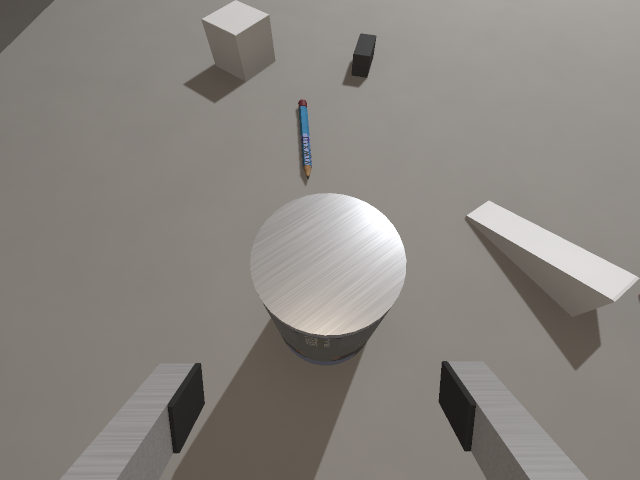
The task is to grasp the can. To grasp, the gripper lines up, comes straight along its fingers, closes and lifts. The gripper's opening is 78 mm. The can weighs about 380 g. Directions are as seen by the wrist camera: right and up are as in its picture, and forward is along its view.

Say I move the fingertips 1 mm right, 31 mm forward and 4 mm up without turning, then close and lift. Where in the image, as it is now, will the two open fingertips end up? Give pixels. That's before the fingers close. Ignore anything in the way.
(234, 340) and (415, 338)

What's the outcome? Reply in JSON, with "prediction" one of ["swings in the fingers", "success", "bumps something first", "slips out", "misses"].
{"prediction": "slips out"}

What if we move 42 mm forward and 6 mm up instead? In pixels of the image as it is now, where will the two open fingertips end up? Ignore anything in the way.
(237, 328) and (404, 327)

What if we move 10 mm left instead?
(174, 382) and (410, 381)

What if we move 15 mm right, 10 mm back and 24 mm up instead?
(240, 317) and (504, 316)

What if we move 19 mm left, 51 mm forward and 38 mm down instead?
(203, 411) and (360, 410)

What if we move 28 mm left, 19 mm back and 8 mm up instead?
(71, 386) and (363, 385)

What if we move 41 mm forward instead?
(236, 341) and (405, 339)

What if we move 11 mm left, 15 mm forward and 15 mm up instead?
(188, 324) and (394, 322)
